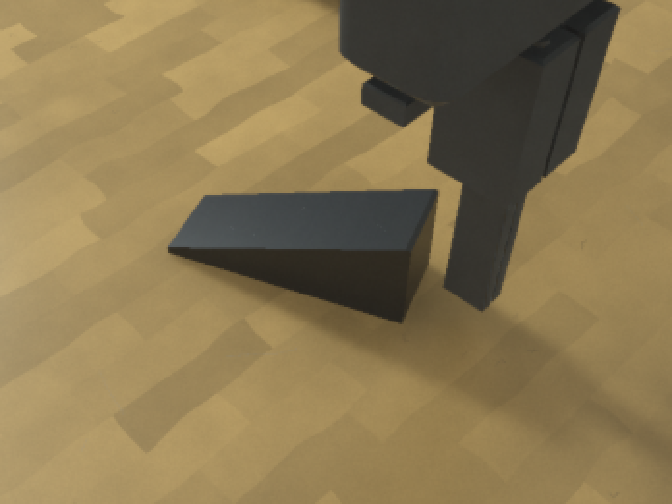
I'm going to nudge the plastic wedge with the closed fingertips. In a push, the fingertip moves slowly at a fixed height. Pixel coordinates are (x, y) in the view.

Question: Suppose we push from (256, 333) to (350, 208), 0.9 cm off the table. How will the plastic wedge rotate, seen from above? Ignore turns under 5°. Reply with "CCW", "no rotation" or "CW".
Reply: CW
